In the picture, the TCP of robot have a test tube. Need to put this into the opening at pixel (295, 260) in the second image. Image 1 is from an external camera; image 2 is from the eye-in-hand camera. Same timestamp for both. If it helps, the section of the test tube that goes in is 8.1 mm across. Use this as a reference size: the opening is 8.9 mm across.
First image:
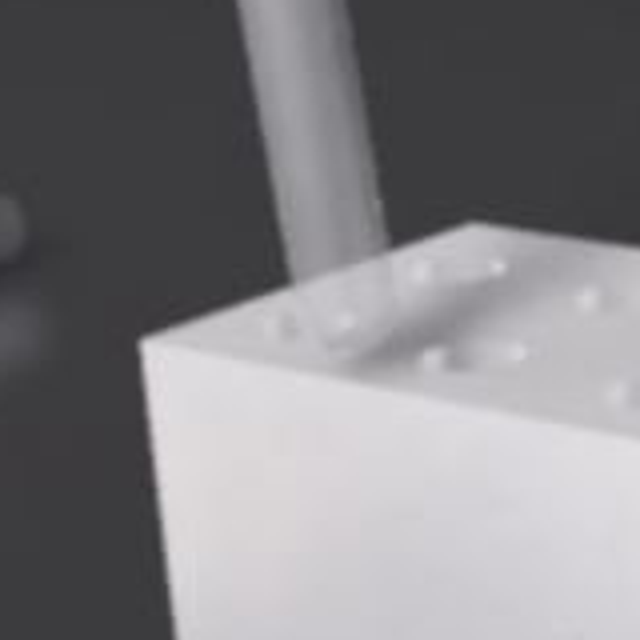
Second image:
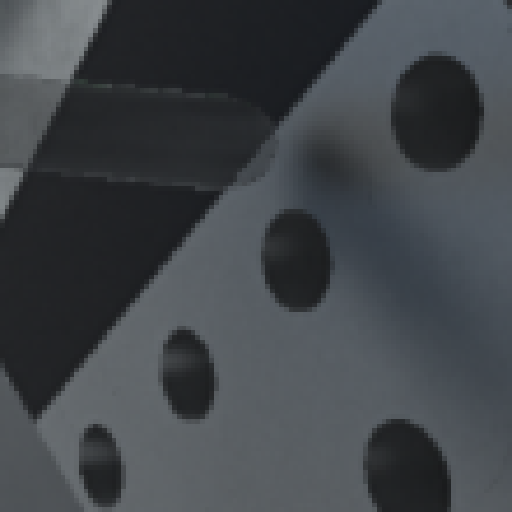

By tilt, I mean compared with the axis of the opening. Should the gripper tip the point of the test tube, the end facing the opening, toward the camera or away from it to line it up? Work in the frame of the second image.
Away from it
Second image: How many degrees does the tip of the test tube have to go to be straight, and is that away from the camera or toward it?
4°, away from the camera
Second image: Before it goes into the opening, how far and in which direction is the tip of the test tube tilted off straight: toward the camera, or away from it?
4° toward the camera
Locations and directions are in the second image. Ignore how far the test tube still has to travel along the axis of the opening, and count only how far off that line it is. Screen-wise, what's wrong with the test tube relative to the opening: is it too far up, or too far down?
It's too far up on the screen.
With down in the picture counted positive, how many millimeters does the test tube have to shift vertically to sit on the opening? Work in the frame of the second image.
10 mm
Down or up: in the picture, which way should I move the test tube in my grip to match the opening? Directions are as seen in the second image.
down
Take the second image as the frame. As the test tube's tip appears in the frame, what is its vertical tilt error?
Tip tilted down
